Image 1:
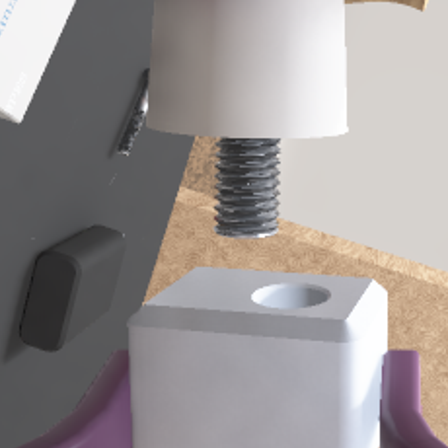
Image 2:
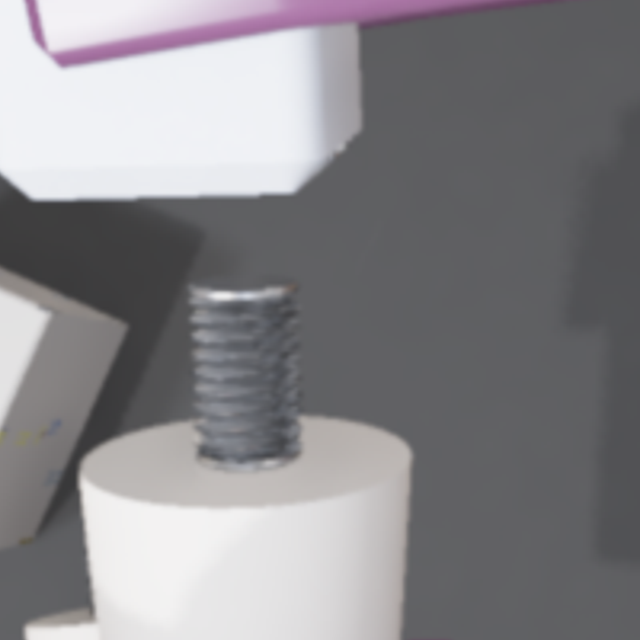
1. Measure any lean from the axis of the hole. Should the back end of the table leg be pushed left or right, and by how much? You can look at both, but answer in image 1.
Left, 2°

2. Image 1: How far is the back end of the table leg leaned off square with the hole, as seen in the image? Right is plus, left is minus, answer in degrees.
2°

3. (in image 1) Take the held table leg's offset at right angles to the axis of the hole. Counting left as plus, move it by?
-6.8 mm

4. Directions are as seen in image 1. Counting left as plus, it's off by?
6.8 mm

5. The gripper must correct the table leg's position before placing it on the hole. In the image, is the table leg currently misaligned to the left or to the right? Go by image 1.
To the left
